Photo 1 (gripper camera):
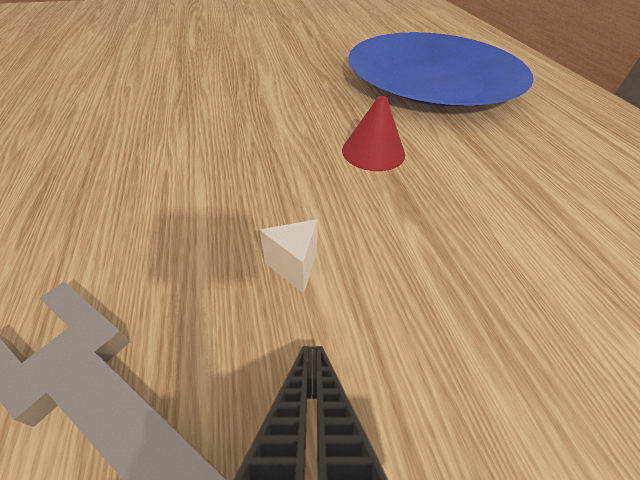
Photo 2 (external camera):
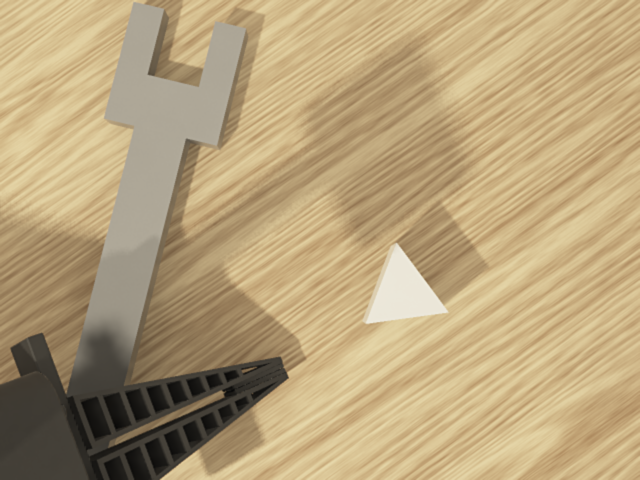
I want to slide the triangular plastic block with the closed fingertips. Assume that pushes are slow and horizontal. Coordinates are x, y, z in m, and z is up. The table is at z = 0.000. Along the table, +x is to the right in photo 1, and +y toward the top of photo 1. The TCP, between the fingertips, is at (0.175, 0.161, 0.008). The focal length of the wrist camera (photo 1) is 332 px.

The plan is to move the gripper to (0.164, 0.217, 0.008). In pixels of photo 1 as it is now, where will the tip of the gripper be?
(295, 261)

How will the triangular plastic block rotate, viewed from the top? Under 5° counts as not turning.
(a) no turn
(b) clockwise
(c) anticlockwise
c

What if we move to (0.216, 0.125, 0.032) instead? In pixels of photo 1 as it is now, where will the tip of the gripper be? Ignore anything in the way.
(429, 429)

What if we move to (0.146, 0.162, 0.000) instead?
(253, 359)
